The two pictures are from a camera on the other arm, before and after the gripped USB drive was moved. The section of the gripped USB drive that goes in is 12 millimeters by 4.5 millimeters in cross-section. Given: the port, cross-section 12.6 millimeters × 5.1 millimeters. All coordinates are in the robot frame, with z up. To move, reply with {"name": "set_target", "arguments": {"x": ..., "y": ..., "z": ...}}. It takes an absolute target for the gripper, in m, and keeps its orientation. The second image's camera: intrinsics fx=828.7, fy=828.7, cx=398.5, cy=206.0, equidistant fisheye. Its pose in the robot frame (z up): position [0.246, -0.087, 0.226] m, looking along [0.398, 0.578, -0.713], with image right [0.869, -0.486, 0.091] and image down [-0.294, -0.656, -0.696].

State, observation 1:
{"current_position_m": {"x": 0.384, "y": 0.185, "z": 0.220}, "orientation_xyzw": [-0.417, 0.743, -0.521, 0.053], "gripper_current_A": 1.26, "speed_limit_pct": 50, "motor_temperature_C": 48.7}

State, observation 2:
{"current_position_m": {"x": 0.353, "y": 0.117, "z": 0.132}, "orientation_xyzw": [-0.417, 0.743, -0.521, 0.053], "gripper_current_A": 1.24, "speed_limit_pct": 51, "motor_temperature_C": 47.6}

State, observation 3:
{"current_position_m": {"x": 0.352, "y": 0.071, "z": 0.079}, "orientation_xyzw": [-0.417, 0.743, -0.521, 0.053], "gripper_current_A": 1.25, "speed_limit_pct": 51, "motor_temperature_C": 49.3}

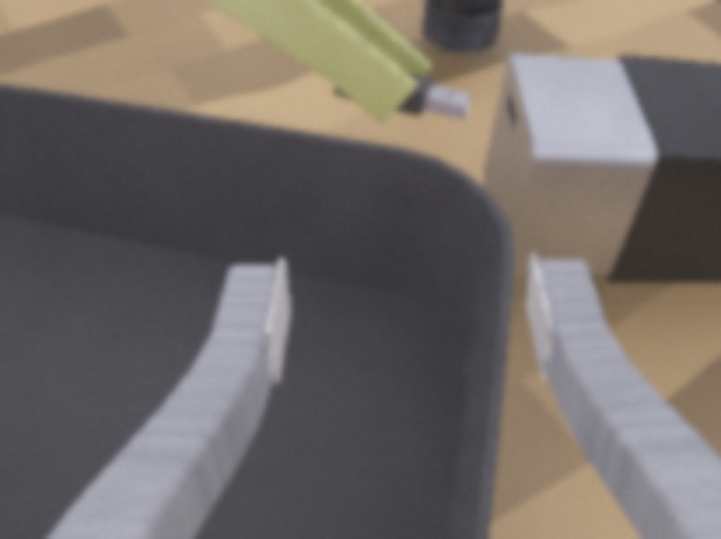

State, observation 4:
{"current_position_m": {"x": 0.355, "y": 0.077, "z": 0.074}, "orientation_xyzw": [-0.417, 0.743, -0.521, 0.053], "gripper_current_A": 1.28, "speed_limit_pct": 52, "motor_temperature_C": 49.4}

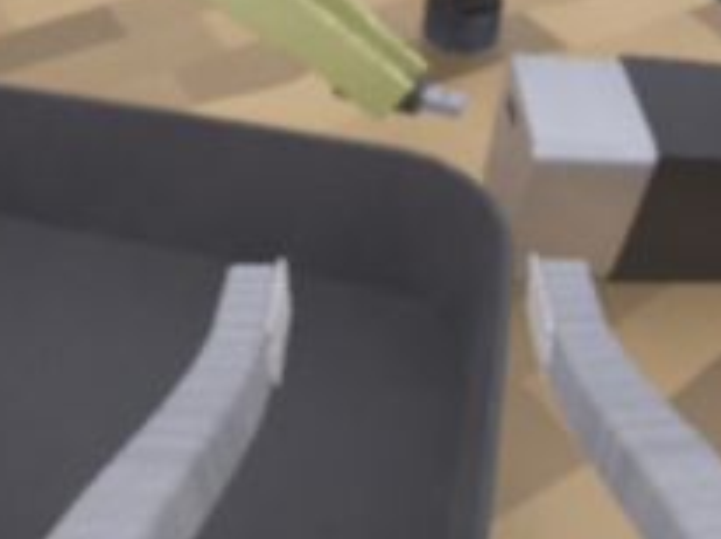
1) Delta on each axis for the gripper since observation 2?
{"x": 0.002, "y": -0.040, "z": -0.058}
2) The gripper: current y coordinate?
0.077
